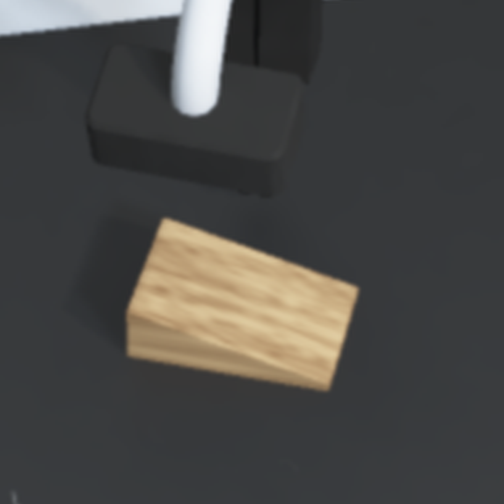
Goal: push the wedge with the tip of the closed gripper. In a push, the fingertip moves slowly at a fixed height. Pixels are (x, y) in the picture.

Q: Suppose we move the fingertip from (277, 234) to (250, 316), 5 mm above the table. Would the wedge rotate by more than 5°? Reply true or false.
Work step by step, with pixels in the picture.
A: In the picture, it goes mostly down.
The center of mass is at (219, 305).
The push's line passes right of the center of mass.
Pushing down, right of the center of mass, turns it clockwise.
Answer: true
